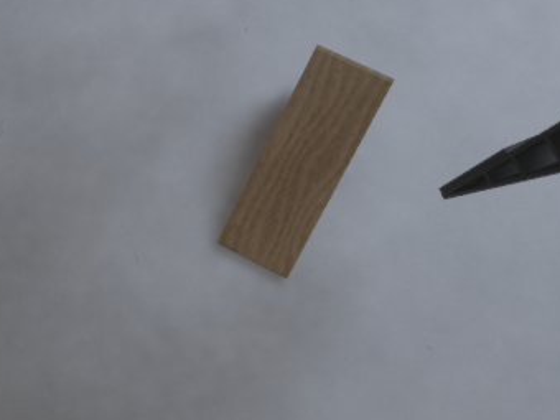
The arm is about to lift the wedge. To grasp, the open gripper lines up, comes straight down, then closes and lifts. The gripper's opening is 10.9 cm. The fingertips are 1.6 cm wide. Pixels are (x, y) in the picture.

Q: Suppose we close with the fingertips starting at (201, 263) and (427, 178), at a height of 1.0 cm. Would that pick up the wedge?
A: No
